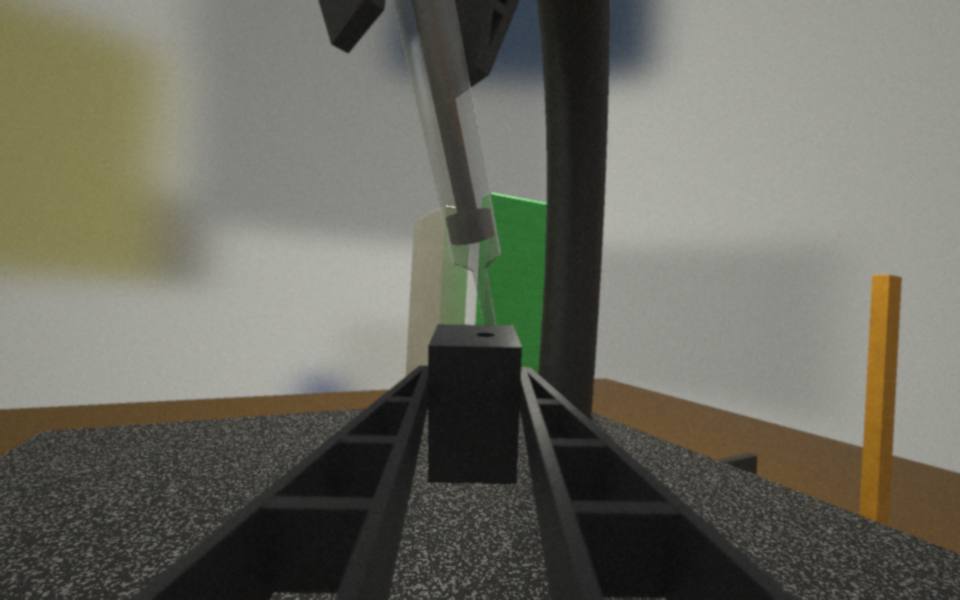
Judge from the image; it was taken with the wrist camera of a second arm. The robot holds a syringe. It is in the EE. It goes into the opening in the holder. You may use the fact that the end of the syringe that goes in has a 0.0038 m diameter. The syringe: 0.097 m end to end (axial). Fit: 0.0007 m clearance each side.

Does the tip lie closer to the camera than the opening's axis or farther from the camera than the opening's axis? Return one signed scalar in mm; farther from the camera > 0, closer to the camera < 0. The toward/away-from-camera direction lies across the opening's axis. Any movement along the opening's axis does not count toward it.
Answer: -1.7
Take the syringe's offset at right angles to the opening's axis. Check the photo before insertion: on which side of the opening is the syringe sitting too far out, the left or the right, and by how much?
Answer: The right, 1.2 mm
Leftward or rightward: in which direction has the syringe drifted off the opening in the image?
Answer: Rightward
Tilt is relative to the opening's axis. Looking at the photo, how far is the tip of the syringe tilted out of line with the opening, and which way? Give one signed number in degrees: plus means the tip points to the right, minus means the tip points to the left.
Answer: 12°
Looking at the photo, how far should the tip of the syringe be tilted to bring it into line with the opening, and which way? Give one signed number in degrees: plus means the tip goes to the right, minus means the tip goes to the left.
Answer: -12°
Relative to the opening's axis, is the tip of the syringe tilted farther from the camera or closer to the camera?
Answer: farther
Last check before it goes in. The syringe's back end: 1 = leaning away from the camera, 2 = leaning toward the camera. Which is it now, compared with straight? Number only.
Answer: 2
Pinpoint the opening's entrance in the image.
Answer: (485, 334)
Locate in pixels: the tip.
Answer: (490, 323)
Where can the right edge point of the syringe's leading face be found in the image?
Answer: (496, 322)
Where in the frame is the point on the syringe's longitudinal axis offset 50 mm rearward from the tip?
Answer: (448, 118)
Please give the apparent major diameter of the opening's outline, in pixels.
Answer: 19 px
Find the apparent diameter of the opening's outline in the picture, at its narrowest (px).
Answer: 5 px
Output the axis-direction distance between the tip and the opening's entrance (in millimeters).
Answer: 3.4 mm
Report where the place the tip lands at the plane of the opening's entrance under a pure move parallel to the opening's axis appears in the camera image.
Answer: (489, 336)
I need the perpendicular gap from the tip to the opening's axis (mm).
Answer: 2.1 mm
